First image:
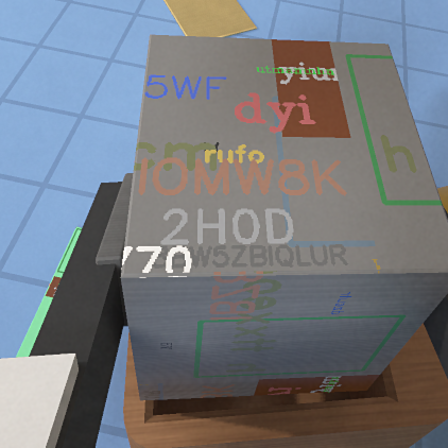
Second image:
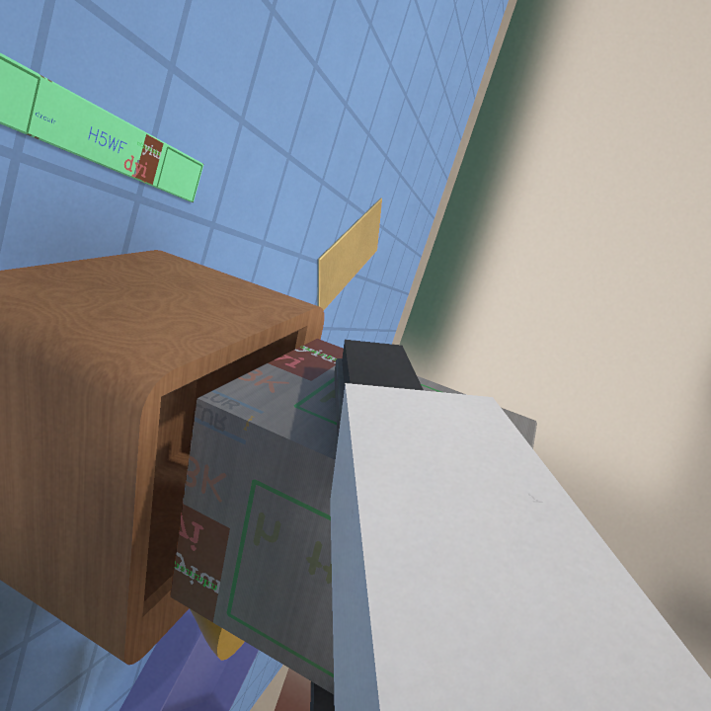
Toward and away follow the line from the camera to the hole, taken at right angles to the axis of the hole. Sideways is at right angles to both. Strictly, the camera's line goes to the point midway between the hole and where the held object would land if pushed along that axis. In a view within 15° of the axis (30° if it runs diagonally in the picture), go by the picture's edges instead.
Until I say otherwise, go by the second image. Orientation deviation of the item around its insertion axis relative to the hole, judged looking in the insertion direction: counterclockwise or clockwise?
clockwise
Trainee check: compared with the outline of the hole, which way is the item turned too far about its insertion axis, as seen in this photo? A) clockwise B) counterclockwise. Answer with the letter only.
A
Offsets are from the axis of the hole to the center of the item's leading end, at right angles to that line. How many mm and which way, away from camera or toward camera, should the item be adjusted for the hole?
5 mm away from the camera.
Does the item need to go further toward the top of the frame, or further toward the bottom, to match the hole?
Further toward the bottom
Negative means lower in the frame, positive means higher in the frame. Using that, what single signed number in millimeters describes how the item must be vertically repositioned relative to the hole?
-2 mm
